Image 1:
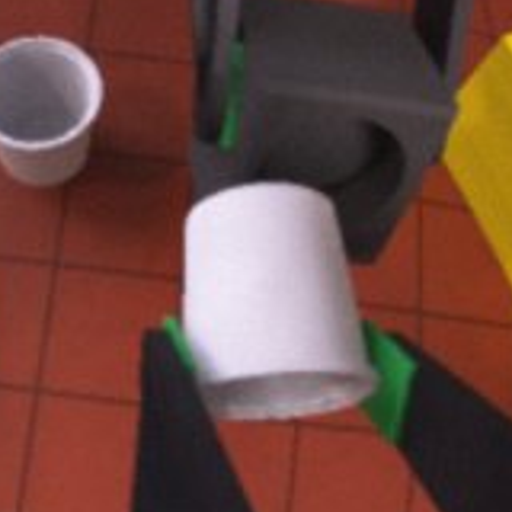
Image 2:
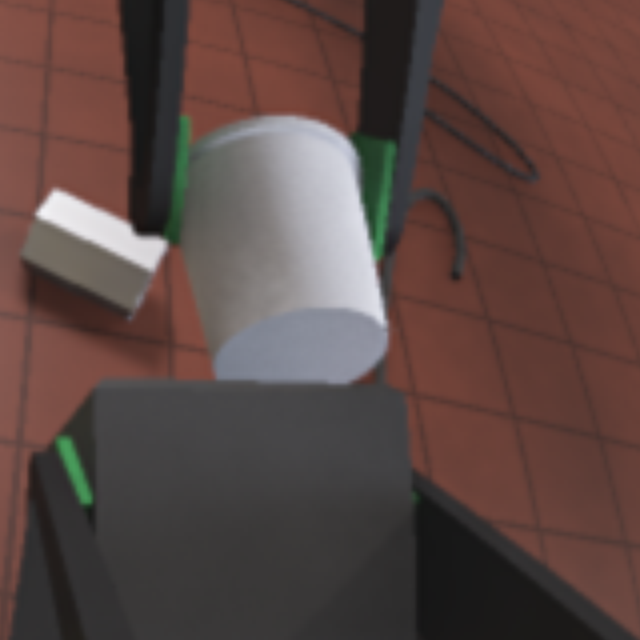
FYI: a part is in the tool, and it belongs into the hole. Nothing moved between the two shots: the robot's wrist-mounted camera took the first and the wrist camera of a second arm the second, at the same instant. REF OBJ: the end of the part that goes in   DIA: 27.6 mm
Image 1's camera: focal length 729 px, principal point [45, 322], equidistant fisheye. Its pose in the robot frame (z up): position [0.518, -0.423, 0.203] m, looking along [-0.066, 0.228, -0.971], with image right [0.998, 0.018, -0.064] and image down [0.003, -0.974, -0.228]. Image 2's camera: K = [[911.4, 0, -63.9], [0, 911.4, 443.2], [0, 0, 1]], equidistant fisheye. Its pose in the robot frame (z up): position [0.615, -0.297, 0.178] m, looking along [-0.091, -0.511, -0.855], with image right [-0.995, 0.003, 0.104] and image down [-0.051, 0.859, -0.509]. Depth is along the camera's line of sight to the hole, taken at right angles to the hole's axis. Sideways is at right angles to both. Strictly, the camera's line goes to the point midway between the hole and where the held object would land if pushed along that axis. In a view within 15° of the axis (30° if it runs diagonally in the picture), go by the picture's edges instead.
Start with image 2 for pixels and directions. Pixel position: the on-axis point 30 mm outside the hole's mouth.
[201, 214]

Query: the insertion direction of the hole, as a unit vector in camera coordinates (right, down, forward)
[-0.01, 0.99, -0.16]

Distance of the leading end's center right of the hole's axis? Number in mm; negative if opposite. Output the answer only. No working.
13

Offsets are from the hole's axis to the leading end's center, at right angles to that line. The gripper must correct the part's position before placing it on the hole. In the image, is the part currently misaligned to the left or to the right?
To the right

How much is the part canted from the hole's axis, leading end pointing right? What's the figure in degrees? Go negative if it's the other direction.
6

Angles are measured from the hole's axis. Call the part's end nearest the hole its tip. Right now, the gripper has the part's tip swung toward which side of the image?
Right

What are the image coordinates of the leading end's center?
[301, 357]

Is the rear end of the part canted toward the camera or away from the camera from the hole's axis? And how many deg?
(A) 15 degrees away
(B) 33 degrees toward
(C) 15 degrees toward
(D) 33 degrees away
A

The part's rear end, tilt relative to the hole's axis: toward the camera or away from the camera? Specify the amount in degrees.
Away, 15 degrees

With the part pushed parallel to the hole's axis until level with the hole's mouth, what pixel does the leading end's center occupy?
[305, 417]

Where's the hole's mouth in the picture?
[215, 410]

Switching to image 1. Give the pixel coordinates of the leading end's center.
[260, 220]

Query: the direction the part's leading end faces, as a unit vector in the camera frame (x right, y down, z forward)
[0.01, -0.95, 0.32]

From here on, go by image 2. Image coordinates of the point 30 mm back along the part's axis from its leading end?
[264, 203]

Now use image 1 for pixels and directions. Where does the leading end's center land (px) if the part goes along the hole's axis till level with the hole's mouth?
[251, 185]

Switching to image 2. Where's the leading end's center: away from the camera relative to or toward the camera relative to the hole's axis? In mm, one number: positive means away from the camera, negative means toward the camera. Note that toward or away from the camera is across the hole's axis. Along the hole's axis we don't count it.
9

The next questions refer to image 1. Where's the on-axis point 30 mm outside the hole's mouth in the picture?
[370, 304]

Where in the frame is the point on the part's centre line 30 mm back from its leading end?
[275, 379]

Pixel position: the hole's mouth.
[331, 179]

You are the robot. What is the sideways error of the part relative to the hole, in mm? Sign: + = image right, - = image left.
-15 mm
